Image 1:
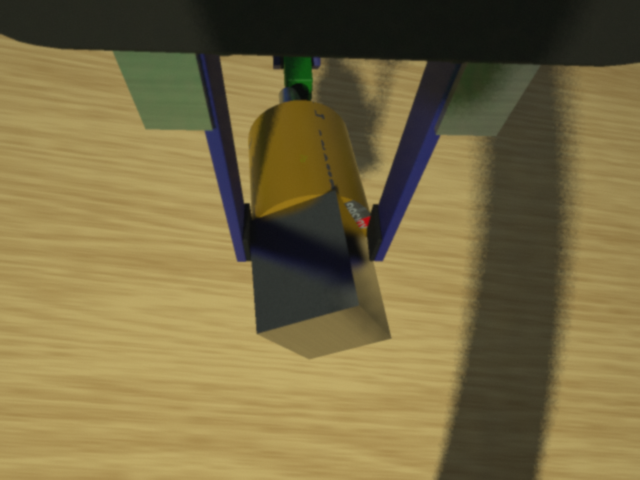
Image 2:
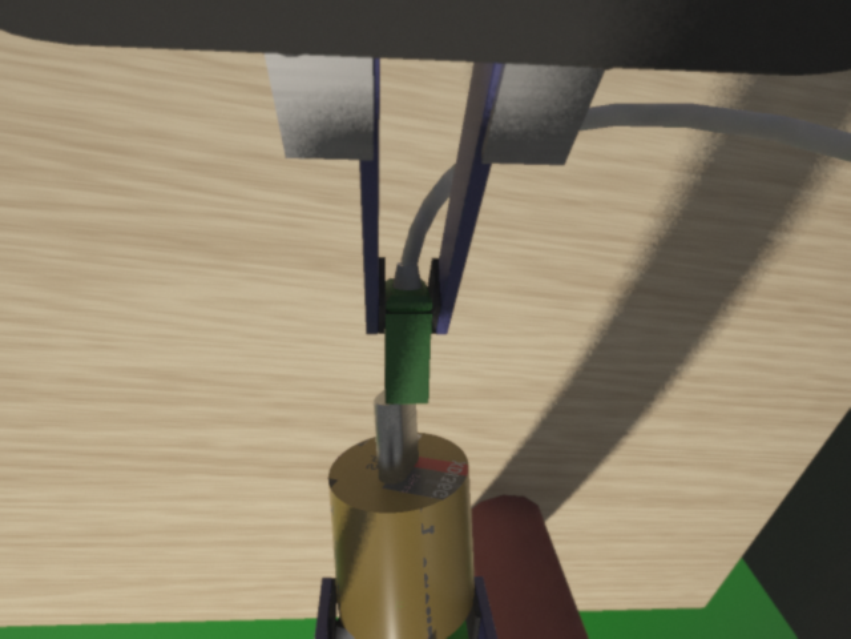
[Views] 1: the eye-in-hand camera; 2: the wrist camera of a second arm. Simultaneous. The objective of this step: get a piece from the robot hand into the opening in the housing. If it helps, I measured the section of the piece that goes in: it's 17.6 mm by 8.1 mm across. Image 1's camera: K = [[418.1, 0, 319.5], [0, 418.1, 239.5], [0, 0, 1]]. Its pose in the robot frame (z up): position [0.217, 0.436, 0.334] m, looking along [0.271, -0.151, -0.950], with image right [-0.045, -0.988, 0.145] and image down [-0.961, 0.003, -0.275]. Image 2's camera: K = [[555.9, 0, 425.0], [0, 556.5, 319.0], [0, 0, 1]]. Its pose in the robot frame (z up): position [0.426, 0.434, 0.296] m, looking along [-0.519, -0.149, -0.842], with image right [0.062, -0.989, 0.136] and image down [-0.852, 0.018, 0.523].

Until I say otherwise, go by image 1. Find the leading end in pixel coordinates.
(292, 101)

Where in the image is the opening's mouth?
(298, 99)

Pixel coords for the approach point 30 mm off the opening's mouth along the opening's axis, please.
(302, 151)

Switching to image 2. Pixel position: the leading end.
(394, 392)

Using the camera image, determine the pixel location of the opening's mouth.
(405, 387)

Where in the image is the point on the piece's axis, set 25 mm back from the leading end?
(399, 470)

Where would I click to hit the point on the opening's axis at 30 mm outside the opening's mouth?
(403, 479)

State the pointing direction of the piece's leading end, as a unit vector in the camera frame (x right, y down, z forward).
[-0.04, -0.96, -0.29]

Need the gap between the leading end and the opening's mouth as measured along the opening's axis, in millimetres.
1.4

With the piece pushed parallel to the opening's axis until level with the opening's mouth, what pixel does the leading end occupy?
(394, 387)

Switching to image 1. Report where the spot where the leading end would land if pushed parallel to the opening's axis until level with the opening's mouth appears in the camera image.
(292, 99)

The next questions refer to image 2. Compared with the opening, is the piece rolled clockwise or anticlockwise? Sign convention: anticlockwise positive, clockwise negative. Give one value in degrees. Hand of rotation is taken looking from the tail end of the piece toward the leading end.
25.3

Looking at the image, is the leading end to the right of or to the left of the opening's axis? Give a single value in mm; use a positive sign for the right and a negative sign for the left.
-2.9

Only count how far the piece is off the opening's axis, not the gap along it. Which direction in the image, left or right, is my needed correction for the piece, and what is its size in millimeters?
Right, 2.9 mm

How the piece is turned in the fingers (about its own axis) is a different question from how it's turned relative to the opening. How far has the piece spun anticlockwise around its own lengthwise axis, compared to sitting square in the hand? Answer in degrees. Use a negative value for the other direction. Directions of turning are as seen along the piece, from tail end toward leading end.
25.4

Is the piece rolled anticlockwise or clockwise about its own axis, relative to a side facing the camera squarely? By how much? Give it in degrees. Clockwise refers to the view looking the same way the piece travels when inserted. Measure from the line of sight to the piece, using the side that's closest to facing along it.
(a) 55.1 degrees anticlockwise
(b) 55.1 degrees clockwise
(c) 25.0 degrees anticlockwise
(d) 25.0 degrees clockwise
c

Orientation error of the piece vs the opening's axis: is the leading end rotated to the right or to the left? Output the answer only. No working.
Left

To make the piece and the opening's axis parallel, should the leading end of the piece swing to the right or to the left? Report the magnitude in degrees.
3.8 degrees right

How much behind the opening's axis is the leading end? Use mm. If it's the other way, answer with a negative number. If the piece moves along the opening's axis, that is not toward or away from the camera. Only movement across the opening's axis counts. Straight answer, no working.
-0.2

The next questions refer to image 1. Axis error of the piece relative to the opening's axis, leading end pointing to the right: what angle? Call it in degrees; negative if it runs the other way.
-3.9

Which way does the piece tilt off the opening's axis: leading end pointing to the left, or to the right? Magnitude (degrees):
3.9 degrees left
